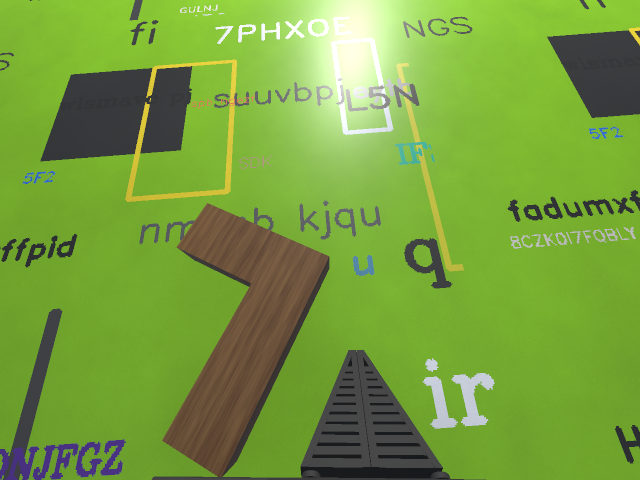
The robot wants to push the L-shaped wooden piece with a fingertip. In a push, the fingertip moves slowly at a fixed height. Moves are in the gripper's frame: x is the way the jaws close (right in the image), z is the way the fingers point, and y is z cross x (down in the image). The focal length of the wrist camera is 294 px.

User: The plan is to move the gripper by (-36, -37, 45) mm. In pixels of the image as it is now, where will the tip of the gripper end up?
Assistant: (281, 241)

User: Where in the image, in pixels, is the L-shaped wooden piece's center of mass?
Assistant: (251, 309)

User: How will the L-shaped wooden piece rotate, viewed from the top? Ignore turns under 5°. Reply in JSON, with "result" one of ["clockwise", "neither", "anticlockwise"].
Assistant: {"result": "anticlockwise"}

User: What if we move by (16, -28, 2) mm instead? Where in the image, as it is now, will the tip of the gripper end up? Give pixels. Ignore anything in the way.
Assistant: (398, 309)

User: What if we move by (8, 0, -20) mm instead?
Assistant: (381, 403)

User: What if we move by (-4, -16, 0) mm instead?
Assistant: (346, 333)
